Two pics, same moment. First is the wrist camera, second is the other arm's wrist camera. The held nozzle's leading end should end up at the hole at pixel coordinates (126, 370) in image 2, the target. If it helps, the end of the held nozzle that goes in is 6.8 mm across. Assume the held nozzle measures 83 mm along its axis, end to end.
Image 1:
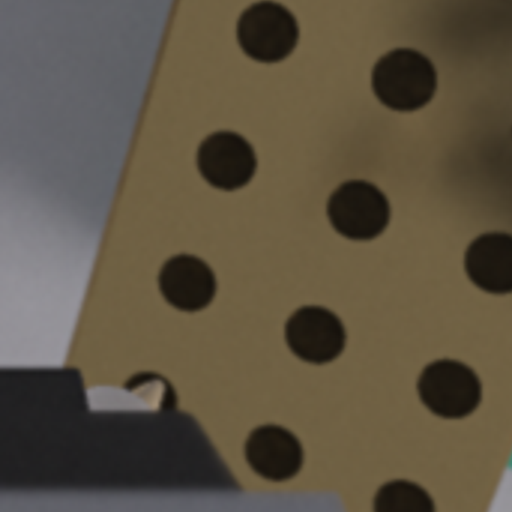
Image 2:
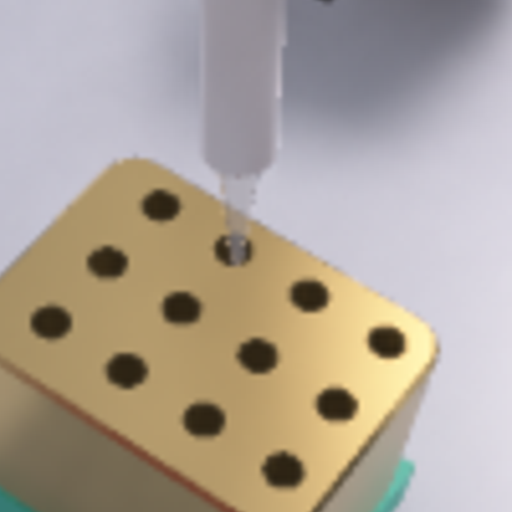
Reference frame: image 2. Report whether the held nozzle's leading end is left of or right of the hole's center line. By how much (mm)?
right, 16 mm

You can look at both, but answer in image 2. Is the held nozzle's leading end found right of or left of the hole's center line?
right

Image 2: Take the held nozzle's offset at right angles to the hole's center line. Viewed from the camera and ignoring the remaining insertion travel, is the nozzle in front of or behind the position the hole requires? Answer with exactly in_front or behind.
in_front

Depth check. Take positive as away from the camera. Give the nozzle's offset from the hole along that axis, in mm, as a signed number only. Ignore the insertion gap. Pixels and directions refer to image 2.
-1

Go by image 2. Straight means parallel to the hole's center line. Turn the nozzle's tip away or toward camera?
away

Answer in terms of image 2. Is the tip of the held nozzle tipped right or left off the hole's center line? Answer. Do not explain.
right

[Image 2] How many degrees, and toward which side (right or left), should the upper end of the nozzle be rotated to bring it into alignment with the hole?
5° to the right
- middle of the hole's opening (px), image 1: (226, 160)
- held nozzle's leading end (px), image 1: (157, 386)
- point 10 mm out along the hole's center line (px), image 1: (202, 180)
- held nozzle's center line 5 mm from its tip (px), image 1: (147, 397)
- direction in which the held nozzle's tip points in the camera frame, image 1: [0.33, -0.12, 0.94]
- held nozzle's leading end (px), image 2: (236, 263)
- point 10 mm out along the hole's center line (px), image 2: (128, 338)
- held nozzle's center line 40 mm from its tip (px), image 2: (241, 57)
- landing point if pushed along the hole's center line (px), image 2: (217, 385)
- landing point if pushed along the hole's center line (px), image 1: (246, 289)

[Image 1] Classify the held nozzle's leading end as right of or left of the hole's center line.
right
